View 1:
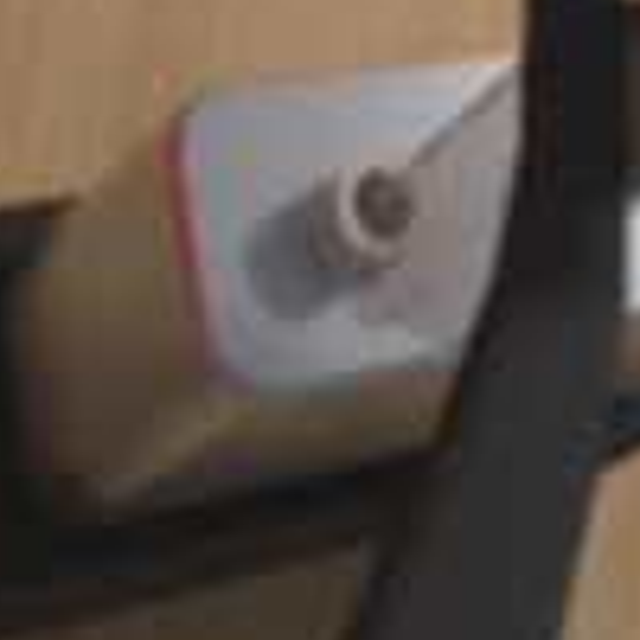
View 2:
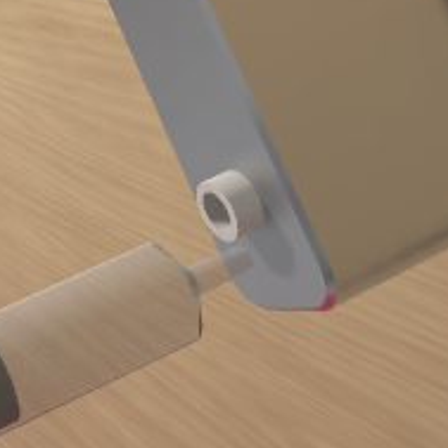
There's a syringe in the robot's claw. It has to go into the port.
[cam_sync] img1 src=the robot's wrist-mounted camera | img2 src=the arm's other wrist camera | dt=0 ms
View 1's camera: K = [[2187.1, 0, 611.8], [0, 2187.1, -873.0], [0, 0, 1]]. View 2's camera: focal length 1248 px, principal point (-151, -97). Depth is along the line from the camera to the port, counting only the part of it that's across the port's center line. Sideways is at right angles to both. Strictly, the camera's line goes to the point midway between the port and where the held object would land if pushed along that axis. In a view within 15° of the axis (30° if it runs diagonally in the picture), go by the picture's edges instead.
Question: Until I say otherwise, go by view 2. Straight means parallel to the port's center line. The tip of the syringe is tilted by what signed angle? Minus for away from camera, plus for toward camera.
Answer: +3°
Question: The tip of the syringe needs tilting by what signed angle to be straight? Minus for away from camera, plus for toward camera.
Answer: -3°
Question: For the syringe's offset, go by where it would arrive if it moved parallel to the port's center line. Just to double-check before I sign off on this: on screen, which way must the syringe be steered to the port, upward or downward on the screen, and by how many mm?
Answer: Upward, 6 mm
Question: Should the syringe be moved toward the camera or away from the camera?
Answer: away from the camera
